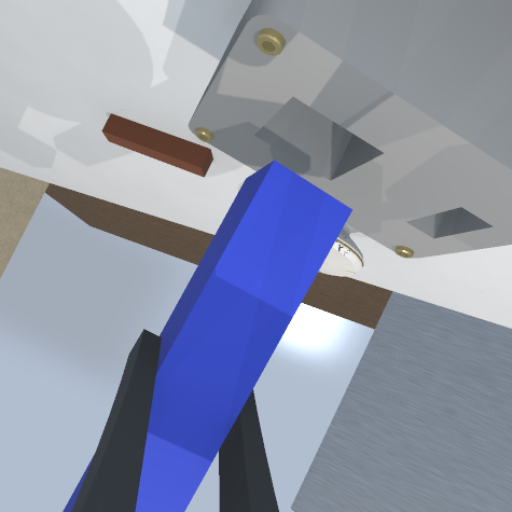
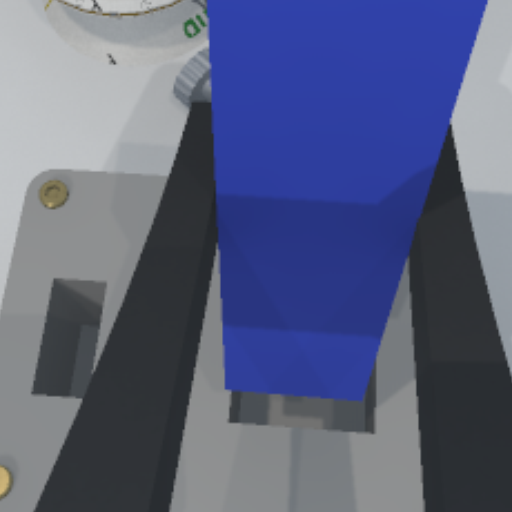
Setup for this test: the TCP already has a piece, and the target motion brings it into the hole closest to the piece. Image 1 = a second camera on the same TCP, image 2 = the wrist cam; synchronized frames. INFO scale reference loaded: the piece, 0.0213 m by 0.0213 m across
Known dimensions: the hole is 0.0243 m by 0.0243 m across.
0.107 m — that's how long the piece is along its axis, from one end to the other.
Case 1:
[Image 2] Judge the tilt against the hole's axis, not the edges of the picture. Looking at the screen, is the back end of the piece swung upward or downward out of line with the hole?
upward

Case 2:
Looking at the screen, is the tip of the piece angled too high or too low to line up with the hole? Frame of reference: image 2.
Too low

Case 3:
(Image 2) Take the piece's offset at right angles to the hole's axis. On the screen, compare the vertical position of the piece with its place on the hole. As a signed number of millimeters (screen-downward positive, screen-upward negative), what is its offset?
-0.7 mm

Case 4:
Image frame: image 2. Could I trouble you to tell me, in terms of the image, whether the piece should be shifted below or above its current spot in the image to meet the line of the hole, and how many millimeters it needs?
Below, 0.7 mm

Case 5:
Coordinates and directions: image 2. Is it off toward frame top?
Yes

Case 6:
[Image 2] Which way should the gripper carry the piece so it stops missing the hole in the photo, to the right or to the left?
It should carry it to the right.

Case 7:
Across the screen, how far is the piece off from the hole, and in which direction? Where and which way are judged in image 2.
1.4 mm to the left

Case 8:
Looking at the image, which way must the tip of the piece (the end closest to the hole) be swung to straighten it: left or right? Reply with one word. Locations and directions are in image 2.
right

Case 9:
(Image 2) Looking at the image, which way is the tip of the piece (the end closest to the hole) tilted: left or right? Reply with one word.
left

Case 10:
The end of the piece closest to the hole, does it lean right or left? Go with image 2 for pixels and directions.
It leans left.
